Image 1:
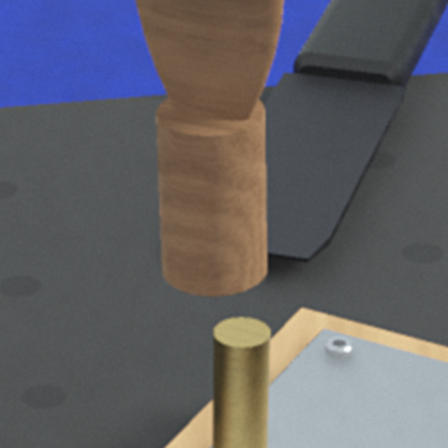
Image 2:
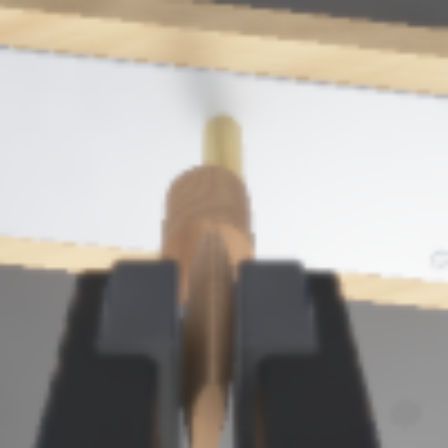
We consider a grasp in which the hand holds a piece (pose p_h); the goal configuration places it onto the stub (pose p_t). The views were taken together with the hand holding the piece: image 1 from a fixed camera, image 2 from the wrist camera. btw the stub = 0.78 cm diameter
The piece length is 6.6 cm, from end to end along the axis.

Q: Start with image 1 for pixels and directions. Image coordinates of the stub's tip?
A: (242, 332)

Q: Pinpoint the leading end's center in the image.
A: (214, 271)

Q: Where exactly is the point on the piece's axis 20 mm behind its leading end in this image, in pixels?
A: (211, 139)

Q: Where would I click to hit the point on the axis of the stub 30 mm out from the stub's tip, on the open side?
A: (245, 139)

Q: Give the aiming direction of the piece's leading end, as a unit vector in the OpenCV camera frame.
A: [0.08, 0.86, 0.50]

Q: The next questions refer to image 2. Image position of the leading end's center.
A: (207, 204)

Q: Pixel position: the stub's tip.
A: (224, 196)

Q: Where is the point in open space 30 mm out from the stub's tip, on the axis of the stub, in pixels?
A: (226, 276)

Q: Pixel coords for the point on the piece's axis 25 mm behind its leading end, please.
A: (207, 268)

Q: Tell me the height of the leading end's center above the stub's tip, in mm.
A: 10.6

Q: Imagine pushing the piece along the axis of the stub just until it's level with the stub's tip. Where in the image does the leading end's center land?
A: (207, 180)

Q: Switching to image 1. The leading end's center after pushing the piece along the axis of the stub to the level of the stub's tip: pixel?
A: (213, 337)

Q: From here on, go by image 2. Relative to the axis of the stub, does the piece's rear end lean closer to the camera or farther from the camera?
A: Closer

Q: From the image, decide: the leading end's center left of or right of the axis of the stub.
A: Left

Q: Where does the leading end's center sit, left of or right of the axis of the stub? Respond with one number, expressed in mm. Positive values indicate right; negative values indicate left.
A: -2.8

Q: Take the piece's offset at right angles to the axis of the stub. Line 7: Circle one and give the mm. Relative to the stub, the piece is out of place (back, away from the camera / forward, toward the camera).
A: Forward, toward the camera, 3.1 mm
